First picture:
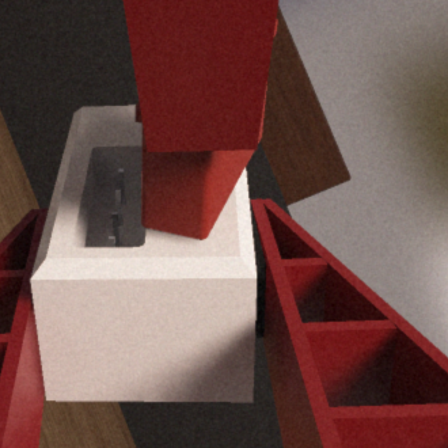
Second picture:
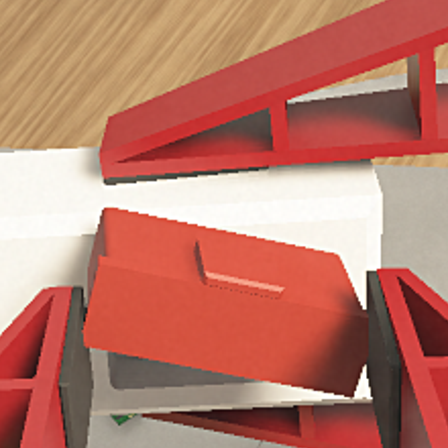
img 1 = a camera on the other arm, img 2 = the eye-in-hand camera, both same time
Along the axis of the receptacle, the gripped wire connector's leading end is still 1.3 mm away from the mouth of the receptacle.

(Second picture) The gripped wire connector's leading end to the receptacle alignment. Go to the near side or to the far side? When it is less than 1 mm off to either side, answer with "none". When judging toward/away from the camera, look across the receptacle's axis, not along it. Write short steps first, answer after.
The second picture: leading end at [214, 264], receptacle at [226, 351]
The first picture: leading end at [205, 178], receptacle at [115, 192]
Let g be the gap along the axis, d the offset away from the second picture's camera, and s the offset to the right in the second picture
s ≈ -0.9 mm
In the second picture it looks -9.6 mm out along the axis: 0.5 g + 0.86 d = -9.6
In the first picture it looks 1.0 mm out along the axis: 0.87 g + 0.05 d - 0.48 s = 1.0
Solving: g = 1.3 mm, d = -11.9 mm
Answer: Far side
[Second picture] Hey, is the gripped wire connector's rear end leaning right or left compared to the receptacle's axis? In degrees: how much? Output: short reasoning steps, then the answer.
Leading end at [214, 264]
10 mm back along its center line: [222, 302]
If it were straight, that would be at [215, 307]
The difference has a component of 7.3 px right
At about 9.68 px/mm, that's 7.3 / 9.68 = 0.8 mm
Its rear end leans asin(0.8 / 10) = 5° that way, so its leading end points left
Answer: 5 degrees right
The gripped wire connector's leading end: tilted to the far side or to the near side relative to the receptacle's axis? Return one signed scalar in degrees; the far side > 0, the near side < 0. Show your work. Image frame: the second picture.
If it were straight, the gripped wire connector would be seen about 27° from end-on
It's seen about 24° from end-on
Its rear end leans 27 - 24 = 3° to the near side, so its leading end points to the far side
Answer: 3
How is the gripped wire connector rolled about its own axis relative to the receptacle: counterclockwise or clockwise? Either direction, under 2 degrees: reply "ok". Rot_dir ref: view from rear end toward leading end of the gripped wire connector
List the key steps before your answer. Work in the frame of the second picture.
Across its leading end, its midline runs from [94, 239] to [331, 288]
Matched to the receptacle, that would run from [91, 275] to [336, 253]
So it's rolled about 18° clockwise
Answer: Clockwise
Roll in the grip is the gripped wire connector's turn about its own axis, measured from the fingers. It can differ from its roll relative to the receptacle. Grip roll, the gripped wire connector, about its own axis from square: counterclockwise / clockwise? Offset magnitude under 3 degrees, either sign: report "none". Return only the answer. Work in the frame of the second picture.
Clockwise
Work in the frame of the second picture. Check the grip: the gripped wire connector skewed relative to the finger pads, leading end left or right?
Left
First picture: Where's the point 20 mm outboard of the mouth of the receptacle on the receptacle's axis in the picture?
[106, 48]
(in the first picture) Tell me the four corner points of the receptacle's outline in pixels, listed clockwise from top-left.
[92, 146], [153, 145], [144, 247], [71, 248]
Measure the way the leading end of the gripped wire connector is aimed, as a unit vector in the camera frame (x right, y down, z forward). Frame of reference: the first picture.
[0.02, 0.79, 0.61]
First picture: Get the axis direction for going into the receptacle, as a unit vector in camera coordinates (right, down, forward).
[0.07, 0.84, 0.54]
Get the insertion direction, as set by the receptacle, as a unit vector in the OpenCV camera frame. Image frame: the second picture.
[0.03, -0.51, 0.86]
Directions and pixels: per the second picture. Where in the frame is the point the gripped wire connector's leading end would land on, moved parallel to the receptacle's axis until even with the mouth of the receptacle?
[213, 258]
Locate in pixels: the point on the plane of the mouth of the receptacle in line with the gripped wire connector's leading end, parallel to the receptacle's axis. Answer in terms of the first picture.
[205, 187]
